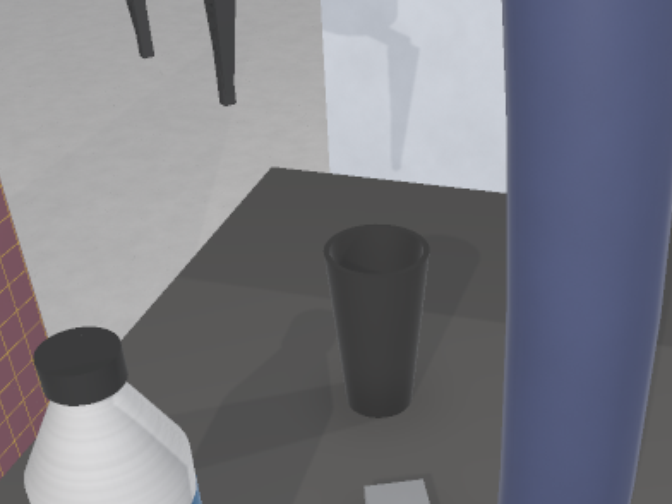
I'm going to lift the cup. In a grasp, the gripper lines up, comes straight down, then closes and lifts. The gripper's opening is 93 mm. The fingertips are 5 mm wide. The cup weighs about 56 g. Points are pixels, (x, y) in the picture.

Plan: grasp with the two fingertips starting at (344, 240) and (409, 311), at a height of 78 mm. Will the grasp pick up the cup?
No.
